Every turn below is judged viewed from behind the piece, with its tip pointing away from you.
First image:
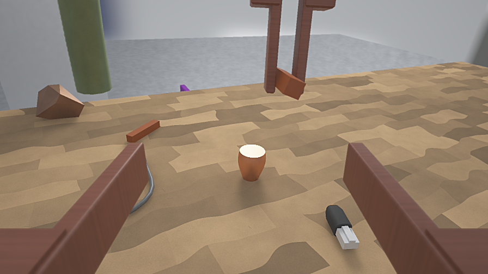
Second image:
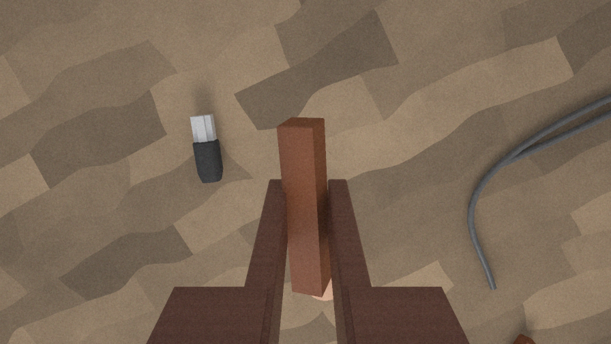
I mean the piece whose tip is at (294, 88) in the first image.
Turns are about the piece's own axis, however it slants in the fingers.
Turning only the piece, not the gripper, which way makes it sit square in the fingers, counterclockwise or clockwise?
Clockwise
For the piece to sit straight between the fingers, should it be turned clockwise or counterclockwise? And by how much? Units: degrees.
Clockwise, 20 degrees
